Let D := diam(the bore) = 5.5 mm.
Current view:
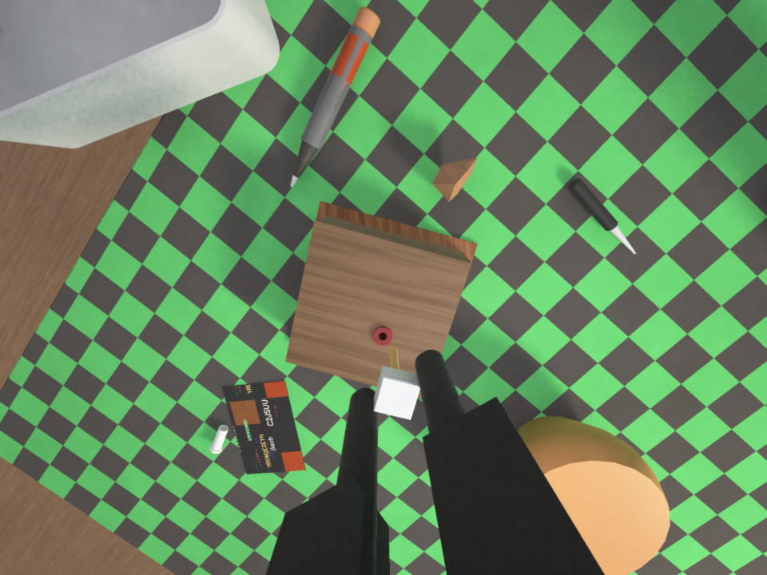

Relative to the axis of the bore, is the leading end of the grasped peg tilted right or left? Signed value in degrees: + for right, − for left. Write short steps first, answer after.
Leading end at (393, 349)
50 mm back along its center line: (396, 395)
If it were straight, that would be at (386, 400)
The difference has a component of 8.8 px right
At about 2.44 px/mm, that's 8.8 / 2.44 = 3.6 mm
Its back end leans asin(3.6 / 50) = 4° that way, so its leading end points left
Answer: -4
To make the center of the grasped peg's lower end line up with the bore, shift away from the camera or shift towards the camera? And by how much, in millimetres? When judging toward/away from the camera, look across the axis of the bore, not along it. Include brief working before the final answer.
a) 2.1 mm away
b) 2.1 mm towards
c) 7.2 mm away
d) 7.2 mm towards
Leading end at (393, 349), bore at (382, 336)
Gap along the axis ≈ 32.7 mm
Pushed straight in, it lands at (395, 327)
Its miss has a component of 10.7 px towards the camera
Scale that way ≈ 1.48 px/mm
Offset = 10.7 / 1.48 = 7.2 mm
Answer: c
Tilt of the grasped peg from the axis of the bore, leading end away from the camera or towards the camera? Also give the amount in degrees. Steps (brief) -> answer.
Leading end at (393, 349)
50 mm back along its center line: (396, 395)
If it were straight, that would be at (386, 400)
The difference has a component of 6.4 px towards the camera
At about 2.16 px/mm, that's 6.4 / 2.16 = 3.0 mm
Its back end leans asin(3.0 / 50) = 3° that way, so its leading end points away from the camera
Answer: 3° away
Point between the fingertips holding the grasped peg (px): (396, 380)
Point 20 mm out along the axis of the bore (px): (380, 349)
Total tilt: 5°
